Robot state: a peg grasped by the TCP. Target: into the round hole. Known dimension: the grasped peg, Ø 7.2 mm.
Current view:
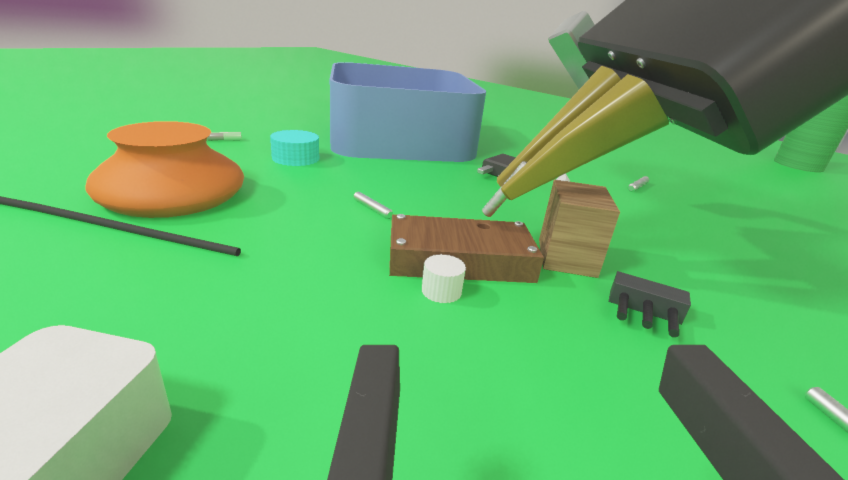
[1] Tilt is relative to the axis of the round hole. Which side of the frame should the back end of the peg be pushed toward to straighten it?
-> Left
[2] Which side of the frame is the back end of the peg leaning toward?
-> Right
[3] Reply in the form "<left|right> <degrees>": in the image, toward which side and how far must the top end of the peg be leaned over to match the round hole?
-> left 28.2
